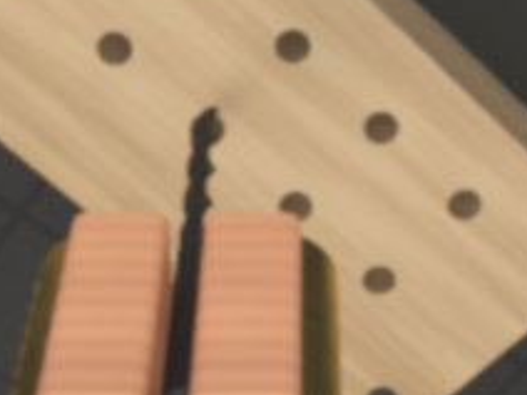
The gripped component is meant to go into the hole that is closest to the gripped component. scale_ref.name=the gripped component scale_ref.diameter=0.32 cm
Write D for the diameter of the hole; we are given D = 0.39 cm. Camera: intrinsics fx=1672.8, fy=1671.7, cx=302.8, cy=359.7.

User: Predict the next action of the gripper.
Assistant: Shift the gripped component 2 mm further from the camera. Then guide it straight in.

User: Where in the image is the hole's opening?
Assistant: (207, 130)

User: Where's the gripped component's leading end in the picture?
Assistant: (206, 115)

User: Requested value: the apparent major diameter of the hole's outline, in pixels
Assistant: 35 px

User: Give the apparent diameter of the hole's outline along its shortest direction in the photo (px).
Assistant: 32 px

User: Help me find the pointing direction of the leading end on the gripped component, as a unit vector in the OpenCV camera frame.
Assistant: [-0.01, -0.52, 0.85]

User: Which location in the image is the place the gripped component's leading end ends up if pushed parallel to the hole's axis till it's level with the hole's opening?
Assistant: (207, 114)

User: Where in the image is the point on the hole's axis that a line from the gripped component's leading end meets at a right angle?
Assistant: (207, 131)

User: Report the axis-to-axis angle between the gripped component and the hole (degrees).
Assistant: 0.6°
